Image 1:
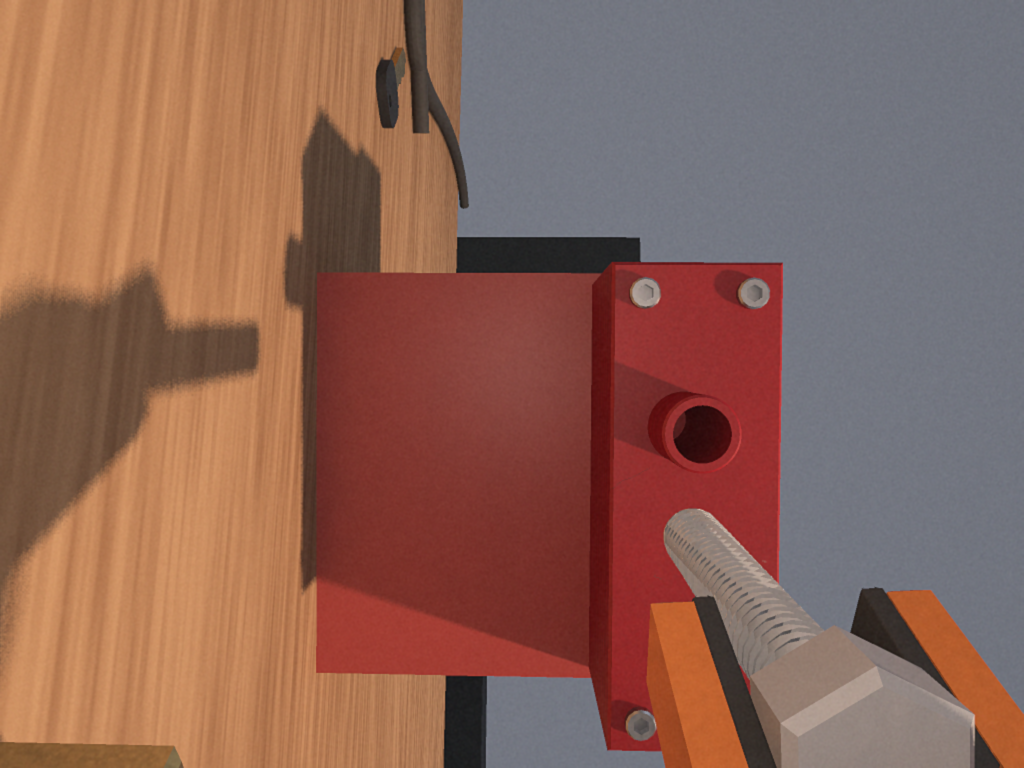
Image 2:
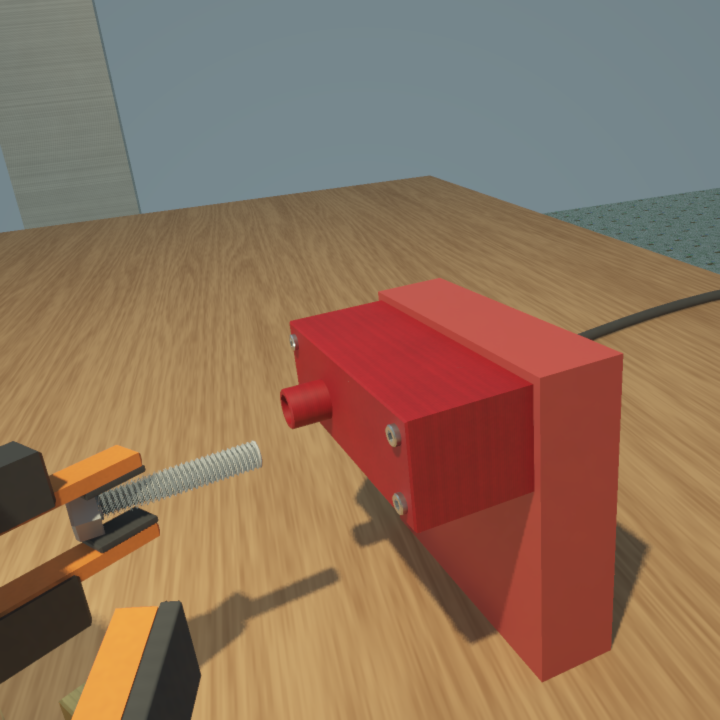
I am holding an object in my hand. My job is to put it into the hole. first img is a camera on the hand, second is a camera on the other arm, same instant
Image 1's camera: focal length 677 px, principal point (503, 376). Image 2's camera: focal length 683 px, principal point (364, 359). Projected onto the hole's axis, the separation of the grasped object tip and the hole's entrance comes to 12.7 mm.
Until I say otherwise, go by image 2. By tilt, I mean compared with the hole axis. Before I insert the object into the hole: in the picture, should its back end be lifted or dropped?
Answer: Lifted
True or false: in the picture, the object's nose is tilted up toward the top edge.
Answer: True
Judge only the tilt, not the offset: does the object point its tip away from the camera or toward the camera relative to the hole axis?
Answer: Away
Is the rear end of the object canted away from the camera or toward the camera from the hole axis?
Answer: Toward
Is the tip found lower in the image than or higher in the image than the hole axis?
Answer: Lower
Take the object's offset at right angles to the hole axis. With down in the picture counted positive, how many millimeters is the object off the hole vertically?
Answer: 9.9 mm
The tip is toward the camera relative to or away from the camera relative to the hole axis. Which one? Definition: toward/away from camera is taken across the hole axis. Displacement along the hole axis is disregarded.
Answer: Toward
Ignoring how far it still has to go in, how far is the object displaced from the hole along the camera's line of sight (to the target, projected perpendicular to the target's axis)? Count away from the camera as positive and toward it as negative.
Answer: -9.0 mm
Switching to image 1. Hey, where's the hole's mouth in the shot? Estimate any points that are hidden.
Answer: (702, 434)
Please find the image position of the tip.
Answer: (691, 535)
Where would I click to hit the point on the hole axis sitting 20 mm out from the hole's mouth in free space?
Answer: (745, 450)
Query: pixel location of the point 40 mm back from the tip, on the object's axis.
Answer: (823, 702)
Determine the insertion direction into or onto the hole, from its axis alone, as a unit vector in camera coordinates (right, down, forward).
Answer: [0.03, -0.02, 1.00]
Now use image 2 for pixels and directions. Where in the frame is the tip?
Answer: (257, 453)
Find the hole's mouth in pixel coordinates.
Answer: (286, 409)
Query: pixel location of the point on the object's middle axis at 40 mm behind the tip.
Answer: (106, 502)
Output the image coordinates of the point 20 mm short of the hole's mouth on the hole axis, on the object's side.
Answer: (218, 427)
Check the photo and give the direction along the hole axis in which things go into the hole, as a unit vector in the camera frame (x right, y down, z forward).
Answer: [0.91, -0.23, 0.33]
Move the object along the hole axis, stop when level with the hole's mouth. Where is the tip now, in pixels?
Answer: (301, 441)
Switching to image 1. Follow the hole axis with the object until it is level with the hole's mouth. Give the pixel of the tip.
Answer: (670, 514)
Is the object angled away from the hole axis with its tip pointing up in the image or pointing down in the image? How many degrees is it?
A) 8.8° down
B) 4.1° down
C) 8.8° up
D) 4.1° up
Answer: D
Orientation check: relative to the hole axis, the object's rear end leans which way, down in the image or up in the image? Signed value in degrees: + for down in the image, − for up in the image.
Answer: 4.1
